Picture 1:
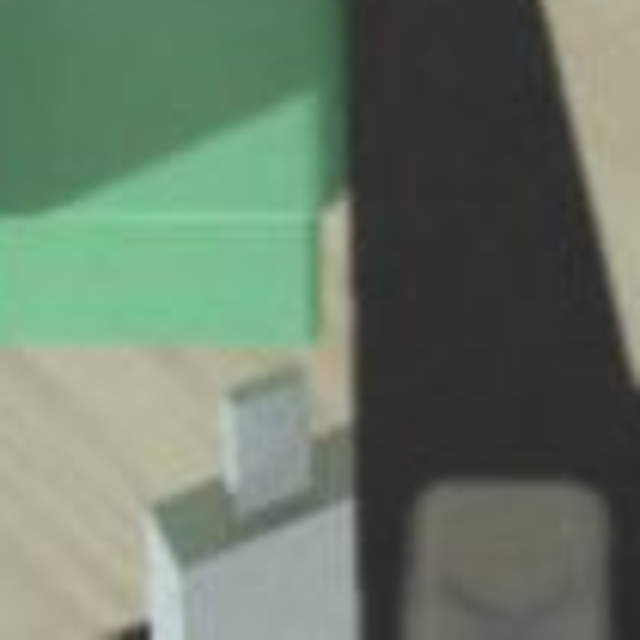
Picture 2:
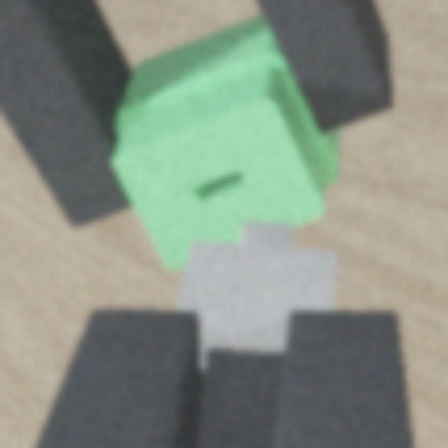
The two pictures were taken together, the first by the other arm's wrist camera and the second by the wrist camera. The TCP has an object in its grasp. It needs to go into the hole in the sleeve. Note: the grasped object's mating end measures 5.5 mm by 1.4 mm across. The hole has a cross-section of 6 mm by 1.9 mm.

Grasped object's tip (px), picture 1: (265, 383)
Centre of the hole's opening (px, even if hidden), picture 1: (156, 244)
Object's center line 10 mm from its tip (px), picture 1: (269, 518)
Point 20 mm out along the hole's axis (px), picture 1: (167, 520)
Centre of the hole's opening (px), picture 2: (219, 186)
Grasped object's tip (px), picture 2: (268, 227)
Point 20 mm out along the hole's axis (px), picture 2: (199, 283)
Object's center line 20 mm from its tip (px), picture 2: (253, 338)
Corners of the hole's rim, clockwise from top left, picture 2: (191, 188), (239, 170), (246, 184), (198, 202)
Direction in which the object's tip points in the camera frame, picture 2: [0.03, -0.29, 0.96]
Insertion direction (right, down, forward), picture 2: [0.03, -0.29, 0.96]
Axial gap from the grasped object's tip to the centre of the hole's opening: 11.1 mm
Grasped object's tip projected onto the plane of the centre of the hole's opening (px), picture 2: (274, 176)
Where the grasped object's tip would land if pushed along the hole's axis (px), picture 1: (262, 228)
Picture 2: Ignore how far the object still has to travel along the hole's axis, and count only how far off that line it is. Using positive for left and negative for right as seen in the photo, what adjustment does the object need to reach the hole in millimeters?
+6.0 mm
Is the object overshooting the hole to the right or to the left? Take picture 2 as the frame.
right
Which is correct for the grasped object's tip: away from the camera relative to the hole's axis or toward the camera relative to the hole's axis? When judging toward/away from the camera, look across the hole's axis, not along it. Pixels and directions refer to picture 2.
Toward
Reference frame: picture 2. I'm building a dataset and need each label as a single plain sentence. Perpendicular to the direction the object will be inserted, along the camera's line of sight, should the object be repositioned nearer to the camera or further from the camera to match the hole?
It should be repositioned further from the camera.
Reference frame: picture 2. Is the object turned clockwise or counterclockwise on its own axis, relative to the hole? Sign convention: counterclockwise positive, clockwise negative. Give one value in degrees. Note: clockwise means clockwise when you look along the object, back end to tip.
-27
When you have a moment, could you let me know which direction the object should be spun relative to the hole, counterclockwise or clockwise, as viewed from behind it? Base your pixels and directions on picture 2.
Counterclockwise
